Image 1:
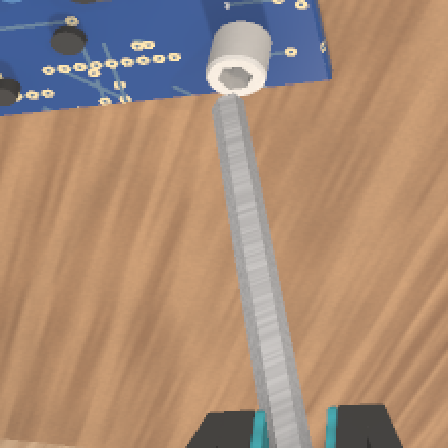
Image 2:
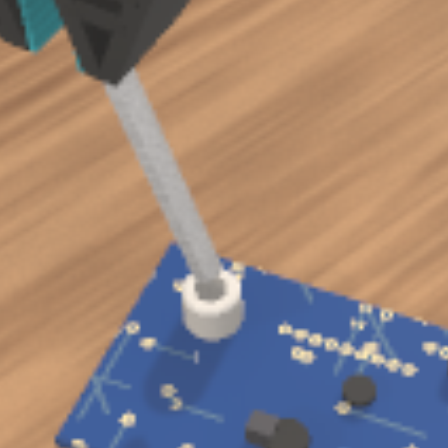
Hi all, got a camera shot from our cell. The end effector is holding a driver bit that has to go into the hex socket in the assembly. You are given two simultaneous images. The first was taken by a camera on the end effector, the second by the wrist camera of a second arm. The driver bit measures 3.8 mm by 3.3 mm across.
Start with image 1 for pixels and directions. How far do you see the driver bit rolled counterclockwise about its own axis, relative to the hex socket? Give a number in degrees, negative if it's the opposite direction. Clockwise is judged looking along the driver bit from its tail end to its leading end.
-7.0
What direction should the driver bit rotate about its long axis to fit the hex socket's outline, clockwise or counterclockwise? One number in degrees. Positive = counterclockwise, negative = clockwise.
7.0
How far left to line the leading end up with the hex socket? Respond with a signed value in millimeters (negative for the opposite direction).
-0.3
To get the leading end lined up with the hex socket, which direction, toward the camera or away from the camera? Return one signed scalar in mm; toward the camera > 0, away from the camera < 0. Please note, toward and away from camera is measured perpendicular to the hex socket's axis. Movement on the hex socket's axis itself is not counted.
-0.4
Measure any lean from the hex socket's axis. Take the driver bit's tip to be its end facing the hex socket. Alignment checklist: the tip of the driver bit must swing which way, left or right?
right
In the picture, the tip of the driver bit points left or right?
left
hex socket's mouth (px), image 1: [235, 78]
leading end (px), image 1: [227, 102]
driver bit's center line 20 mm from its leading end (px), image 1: [256, 267]
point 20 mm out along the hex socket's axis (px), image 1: [201, 243]
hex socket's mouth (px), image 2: [210, 289]
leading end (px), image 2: [208, 273]
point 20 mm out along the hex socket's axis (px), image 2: [199, 179]
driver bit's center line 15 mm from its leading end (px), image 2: [165, 179]
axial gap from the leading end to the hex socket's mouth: 3.8 mm
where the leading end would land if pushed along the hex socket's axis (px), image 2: [210, 292]
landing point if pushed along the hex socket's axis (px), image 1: [232, 75]
